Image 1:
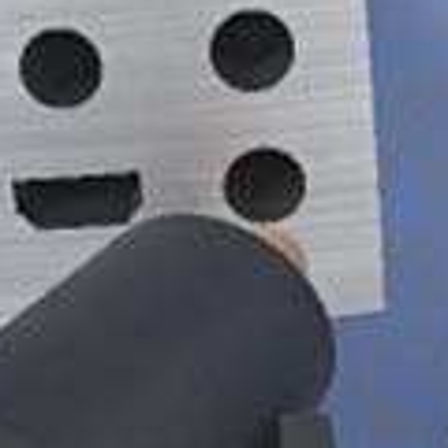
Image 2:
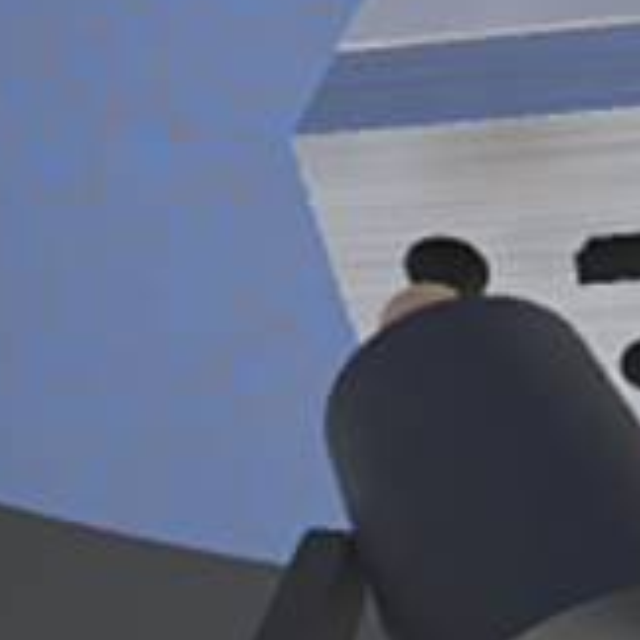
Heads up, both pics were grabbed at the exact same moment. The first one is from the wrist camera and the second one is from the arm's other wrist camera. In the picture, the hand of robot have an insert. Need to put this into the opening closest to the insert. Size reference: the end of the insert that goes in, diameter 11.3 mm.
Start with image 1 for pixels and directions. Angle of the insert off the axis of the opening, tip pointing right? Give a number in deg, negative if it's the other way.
+26

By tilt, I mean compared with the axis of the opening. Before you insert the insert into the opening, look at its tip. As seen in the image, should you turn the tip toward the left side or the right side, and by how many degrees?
The left side, 26 degrees

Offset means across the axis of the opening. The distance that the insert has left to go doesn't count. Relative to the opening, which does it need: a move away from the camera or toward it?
toward

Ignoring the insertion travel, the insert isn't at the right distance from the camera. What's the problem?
It's too far from the camera.

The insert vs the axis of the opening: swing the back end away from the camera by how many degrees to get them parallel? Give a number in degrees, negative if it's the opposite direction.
-1
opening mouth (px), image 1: [264, 186]
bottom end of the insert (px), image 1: [269, 263]
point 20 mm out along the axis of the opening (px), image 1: [273, 237]
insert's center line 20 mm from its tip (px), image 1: [203, 337]
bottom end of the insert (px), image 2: [421, 320]
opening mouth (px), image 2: [446, 270]
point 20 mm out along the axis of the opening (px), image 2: [421, 370]
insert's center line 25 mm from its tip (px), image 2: [481, 449]
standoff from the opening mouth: 16.5 mm
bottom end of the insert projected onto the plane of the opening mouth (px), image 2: [443, 240]
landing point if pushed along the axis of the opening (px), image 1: [263, 219]

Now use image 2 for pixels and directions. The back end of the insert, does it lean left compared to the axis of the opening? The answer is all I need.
no

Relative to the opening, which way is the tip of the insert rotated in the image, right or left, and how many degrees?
Left, 22 degrees
